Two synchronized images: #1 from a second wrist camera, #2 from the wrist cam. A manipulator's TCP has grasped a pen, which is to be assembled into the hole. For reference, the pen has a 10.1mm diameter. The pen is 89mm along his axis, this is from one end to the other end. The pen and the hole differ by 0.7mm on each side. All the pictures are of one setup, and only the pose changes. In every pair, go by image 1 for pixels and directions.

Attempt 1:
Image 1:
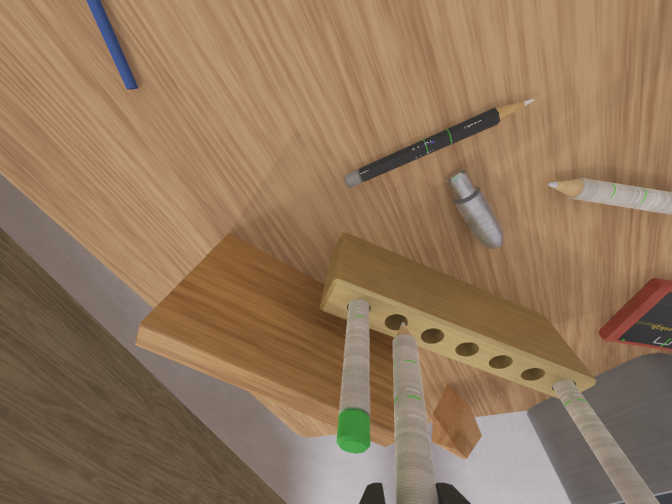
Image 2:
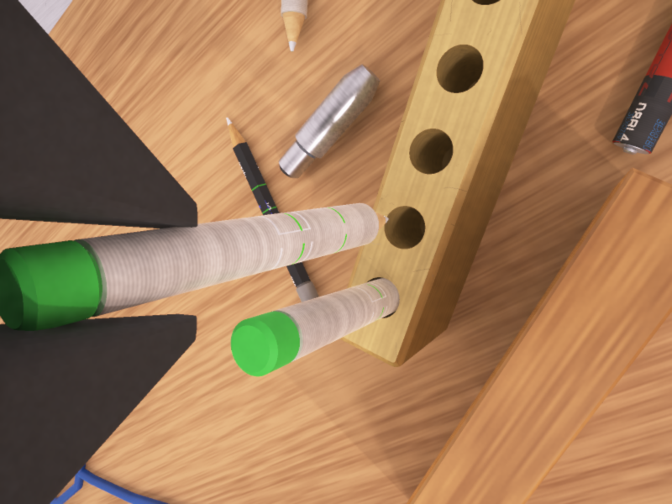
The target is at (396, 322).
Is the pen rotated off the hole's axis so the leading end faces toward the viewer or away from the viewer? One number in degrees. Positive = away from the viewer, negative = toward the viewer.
+8

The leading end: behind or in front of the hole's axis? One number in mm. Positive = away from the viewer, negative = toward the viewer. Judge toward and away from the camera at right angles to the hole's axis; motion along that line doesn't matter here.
-3

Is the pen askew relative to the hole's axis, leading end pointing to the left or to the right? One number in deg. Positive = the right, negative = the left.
+3

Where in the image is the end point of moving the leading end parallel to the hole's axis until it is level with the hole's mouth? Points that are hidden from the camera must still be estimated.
(402, 317)

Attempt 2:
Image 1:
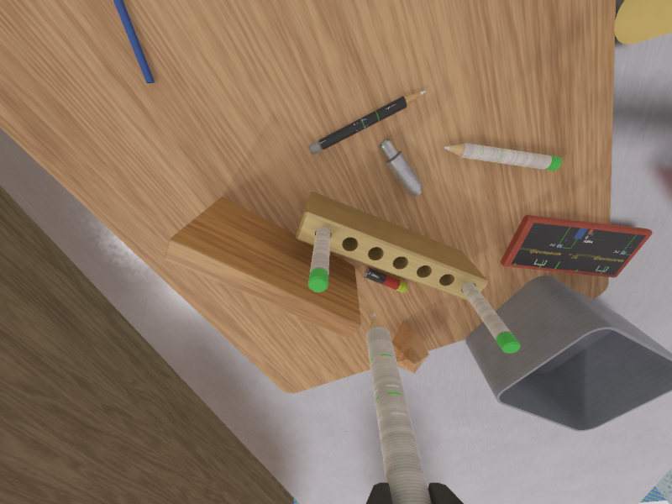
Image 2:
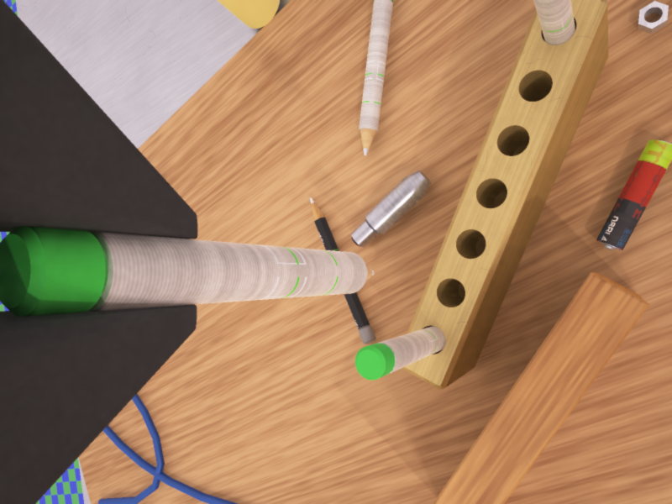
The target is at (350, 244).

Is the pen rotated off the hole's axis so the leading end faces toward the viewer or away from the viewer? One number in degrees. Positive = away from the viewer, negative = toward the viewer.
+1

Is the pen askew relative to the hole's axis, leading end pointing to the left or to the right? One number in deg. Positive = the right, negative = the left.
0

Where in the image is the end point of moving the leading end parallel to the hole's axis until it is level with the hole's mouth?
(361, 243)

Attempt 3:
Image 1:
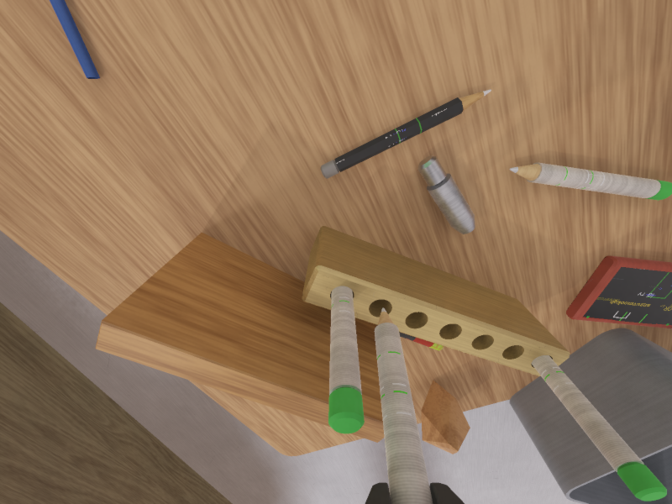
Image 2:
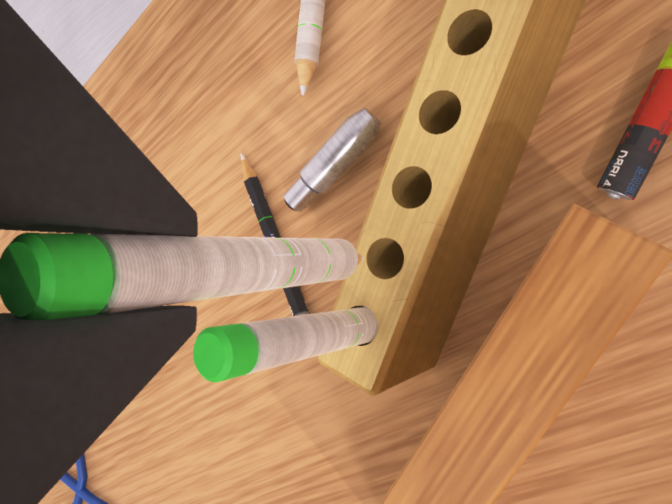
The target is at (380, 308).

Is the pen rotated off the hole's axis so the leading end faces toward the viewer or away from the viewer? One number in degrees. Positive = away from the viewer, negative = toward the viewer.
-3

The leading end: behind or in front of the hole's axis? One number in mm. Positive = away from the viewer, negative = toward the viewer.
-4

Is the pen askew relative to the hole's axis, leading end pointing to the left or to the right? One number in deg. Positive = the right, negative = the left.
+4

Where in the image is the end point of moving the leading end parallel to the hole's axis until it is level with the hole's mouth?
(381, 301)

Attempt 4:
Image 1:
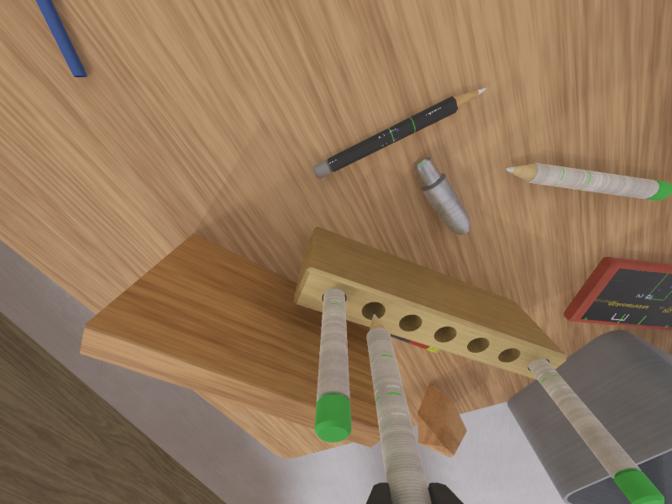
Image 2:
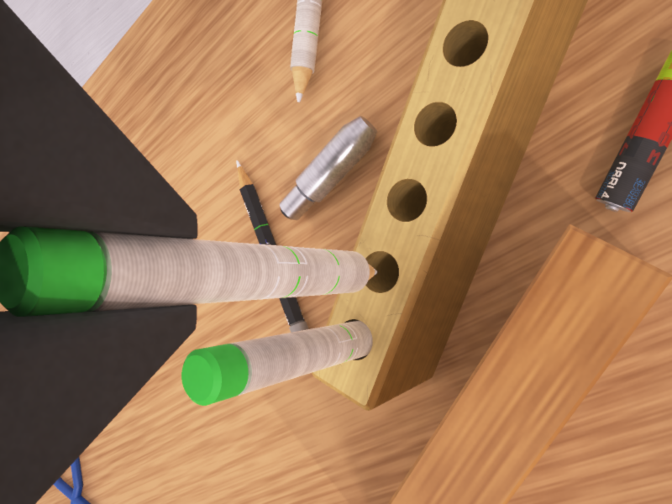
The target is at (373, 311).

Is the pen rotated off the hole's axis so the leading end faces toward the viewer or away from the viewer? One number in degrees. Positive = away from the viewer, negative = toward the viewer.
0

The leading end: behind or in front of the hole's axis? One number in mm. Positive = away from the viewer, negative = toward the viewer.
0

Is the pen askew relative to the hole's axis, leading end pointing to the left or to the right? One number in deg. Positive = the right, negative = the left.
0

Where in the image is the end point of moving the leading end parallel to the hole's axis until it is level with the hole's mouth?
(373, 311)

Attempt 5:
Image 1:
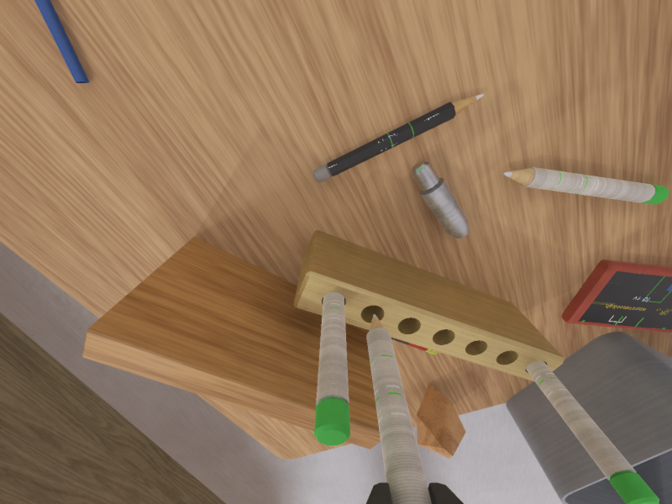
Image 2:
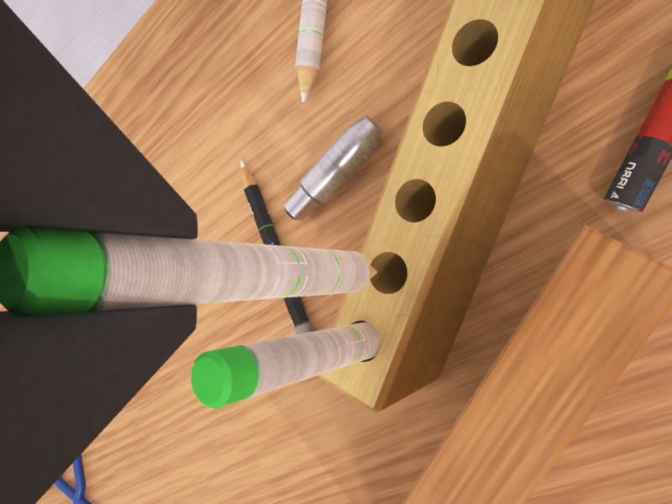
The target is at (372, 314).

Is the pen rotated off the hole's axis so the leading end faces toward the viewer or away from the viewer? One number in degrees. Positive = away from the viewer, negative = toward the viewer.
0

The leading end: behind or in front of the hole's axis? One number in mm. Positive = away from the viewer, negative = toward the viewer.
-2

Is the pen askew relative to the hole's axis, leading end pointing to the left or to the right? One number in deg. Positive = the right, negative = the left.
0

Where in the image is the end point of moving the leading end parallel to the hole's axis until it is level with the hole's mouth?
(373, 310)

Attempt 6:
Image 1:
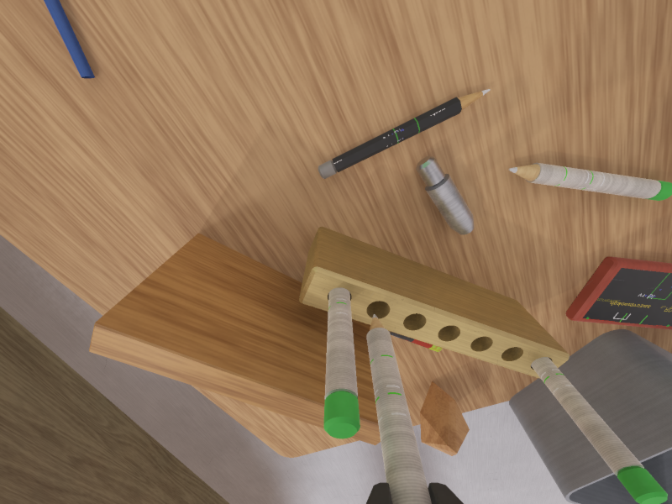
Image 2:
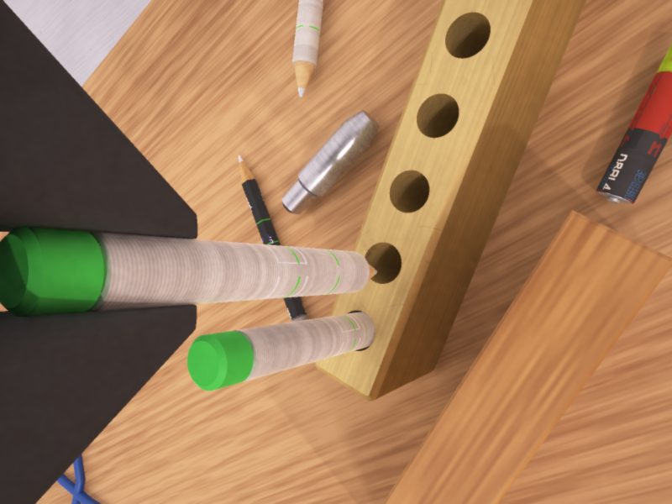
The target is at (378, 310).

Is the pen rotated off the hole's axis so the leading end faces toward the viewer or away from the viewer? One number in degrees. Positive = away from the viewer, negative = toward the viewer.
0

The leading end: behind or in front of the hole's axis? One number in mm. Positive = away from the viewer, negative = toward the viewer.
-1

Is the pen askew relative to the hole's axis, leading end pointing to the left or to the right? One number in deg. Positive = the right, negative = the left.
0

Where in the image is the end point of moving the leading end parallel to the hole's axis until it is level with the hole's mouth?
(373, 309)
